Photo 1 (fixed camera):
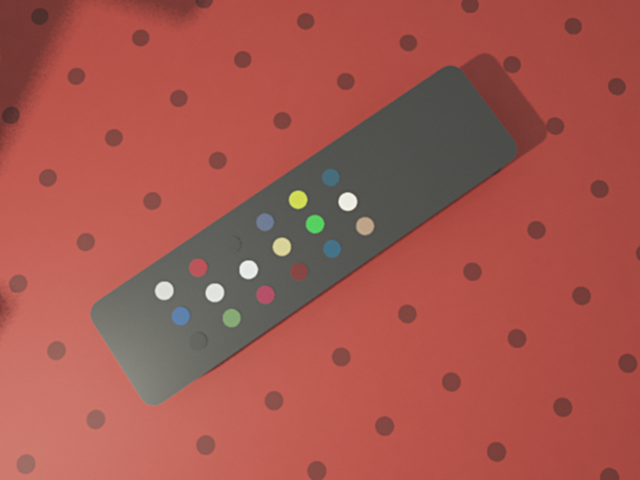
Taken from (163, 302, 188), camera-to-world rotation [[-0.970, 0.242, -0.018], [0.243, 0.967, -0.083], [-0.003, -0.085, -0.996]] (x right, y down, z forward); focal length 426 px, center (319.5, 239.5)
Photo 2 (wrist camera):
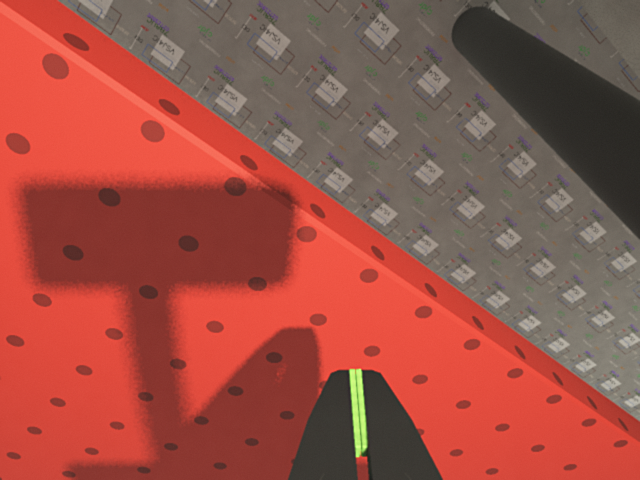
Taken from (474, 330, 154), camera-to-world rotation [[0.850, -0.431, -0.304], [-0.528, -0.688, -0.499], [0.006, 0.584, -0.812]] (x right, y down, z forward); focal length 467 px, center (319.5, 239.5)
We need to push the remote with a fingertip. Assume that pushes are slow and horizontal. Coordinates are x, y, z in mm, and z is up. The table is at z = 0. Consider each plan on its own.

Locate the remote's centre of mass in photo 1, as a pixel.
(307, 232)

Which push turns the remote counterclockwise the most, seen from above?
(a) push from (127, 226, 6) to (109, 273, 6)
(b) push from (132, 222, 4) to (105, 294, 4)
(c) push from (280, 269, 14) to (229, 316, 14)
(c)

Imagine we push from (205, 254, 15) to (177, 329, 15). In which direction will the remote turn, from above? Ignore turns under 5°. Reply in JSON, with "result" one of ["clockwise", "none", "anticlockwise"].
{"result": "anticlockwise"}
